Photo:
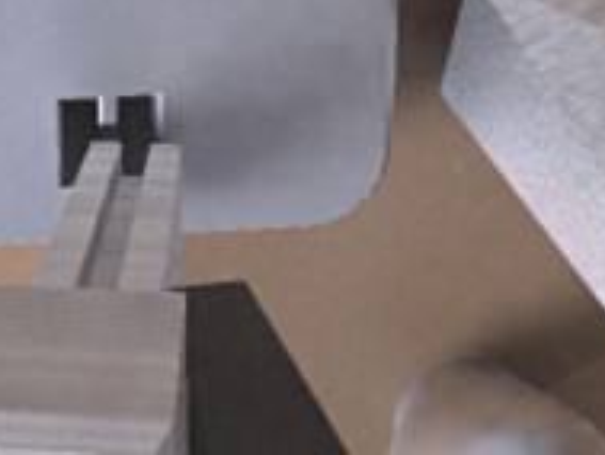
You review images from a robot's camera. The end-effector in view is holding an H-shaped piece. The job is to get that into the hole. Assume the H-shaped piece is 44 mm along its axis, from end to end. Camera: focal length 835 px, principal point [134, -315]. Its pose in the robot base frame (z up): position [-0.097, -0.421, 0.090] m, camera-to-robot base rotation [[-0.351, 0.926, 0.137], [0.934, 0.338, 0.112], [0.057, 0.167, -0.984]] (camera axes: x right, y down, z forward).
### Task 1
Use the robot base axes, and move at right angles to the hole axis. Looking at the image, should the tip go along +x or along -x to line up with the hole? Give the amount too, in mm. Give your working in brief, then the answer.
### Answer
Move right ≈ -2.4 mm, along [-0.40, 0.92, 0.00]
Move to the far side ≈ -3.8 mm, along [0.92, 0.40, 0.00]
x: -2.4 × -0.4 + -3.8 × 0.92 = -2.5 mm
Final answer: 2.5 mm -x
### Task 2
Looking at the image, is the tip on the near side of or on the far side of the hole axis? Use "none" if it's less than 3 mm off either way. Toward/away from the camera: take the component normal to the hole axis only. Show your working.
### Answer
Tip at [136, 191], hole at [109, 143]
Gap along the axis ≈ 2.2 mm
Pushed straight in, it lands at [135, 175]
Its miss has a component of 33.8 px to the far side
Scale that way ≈ 8.78 px/mm
Offset = 33.8 / 8.78 = 3.8 mm
Final answer: far side
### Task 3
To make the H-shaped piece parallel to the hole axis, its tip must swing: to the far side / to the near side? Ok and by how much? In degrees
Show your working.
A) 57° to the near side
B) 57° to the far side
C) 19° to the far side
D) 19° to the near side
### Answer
If it were straight, the H-shaped piece would be seen about 41° from end-on
It's seen about 22° from end-on
Its tail end leans 41 - 22 = 19° to the near side, so its tip points to the far side
Final answer: D
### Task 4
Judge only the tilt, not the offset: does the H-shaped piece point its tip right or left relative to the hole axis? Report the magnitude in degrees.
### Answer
8° right
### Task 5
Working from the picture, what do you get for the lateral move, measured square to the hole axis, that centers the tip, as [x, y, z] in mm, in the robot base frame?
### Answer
[-2.6, -3.8, 0.0]
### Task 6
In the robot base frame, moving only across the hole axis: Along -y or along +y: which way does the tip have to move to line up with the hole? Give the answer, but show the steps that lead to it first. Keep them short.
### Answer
Move right ≈ -2.4 mm, along [-0.40, 0.92, 0.00]
Move to the far side ≈ -3.8 mm, along [0.92, 0.40, 0.00]
y: -2.4 × 0.92 + -3.8 × 0.4 = -3.7 mm
Final answer: -y
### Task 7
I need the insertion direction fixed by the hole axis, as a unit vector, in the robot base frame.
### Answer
[0.00, 0.00, -1.00]
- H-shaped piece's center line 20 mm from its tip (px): [110, 303]
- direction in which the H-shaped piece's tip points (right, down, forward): [0.10, 0.17, 0.98]
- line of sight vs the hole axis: 38°
